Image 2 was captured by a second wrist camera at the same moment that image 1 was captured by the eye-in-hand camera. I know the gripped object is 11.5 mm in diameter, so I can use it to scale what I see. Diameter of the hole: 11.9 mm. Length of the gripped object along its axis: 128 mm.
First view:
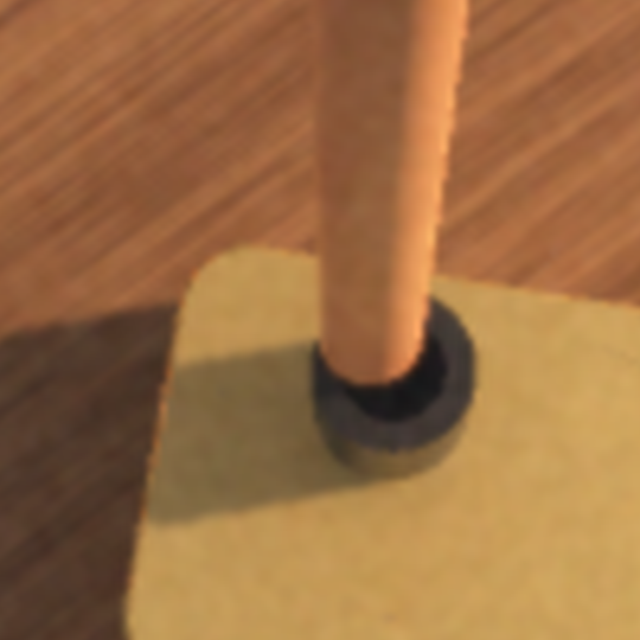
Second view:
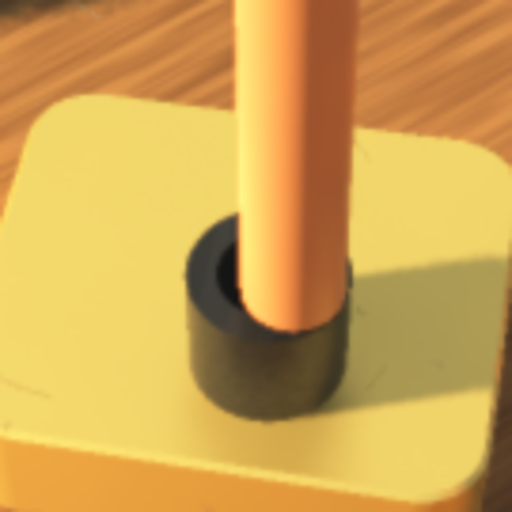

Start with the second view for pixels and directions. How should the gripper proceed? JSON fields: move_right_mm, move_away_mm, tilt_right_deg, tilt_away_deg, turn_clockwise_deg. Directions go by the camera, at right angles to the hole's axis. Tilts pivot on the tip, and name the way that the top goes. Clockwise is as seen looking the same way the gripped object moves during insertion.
{"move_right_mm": -2.8, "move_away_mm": 3.5, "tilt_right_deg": 1, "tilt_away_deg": 2, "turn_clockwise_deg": 0}
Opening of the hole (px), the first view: (393, 369)
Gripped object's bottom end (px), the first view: (369, 333)
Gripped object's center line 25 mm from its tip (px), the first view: (373, 259)
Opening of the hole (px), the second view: (268, 273)
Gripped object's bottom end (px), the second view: (293, 287)
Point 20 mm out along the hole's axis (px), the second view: (270, 158)
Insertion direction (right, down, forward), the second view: [0.03, 0.61, 0.79]
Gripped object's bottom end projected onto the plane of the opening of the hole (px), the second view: (293, 299)
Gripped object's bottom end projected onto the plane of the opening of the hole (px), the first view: (369, 338)

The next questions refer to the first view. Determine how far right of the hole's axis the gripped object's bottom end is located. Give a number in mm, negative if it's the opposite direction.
-2.7

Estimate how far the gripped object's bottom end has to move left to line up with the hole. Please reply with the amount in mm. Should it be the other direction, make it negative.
-2.7
